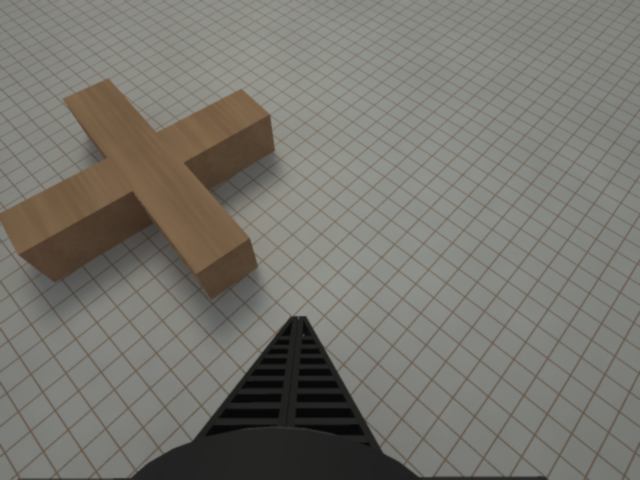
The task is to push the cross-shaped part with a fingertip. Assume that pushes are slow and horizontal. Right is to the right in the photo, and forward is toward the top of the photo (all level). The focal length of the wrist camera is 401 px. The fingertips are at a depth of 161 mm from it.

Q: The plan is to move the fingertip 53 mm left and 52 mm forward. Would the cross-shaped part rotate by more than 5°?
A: No.

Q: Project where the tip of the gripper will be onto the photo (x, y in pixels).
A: (188, 215)
